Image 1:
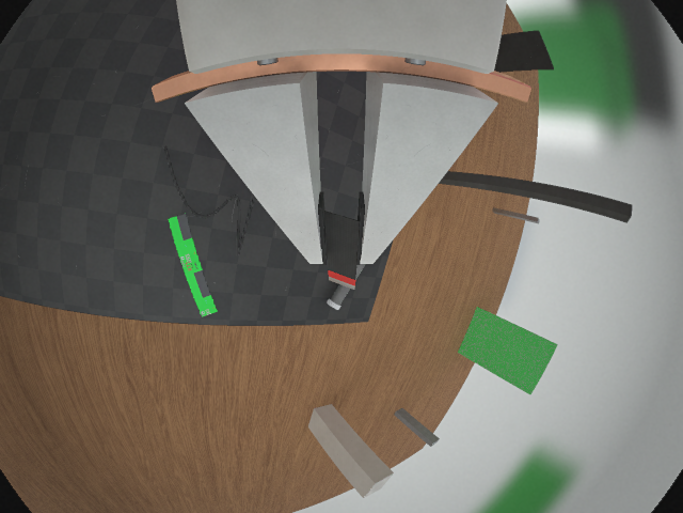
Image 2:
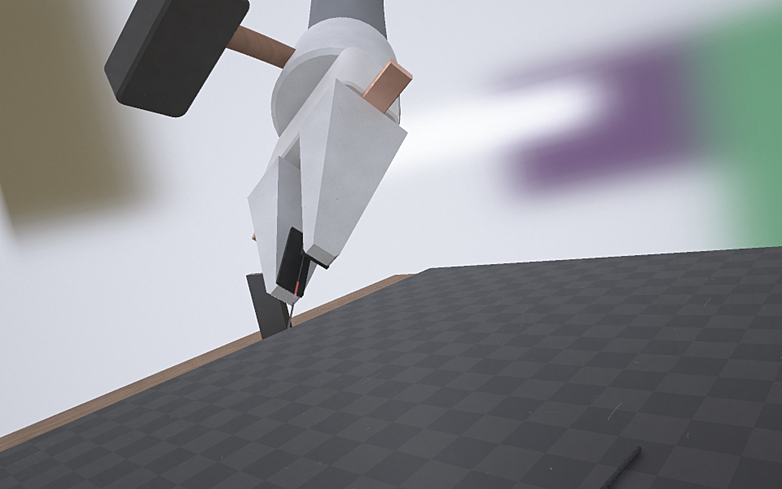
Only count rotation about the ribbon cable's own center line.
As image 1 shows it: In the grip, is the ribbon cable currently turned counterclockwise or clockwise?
clockwise

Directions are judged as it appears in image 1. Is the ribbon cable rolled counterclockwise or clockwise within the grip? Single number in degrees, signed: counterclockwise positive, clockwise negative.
-24

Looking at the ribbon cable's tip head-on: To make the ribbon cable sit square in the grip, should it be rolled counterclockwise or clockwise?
clockwise
